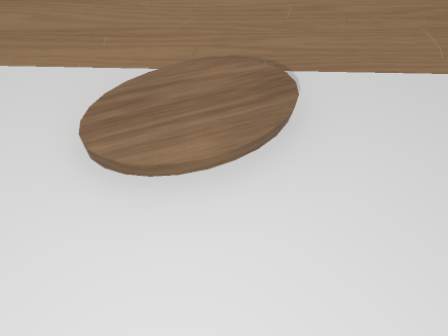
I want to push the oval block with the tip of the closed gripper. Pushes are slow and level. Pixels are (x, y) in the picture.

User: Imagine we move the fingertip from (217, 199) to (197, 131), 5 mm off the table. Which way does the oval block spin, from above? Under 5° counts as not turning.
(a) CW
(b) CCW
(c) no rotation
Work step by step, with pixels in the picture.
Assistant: In the picture, it goes mostly up.
The center of mass is at (190, 114).
The push's line passes through the center of mass.
Pushing up, through the center of mass, slides it with almost no turn.
Answer: c
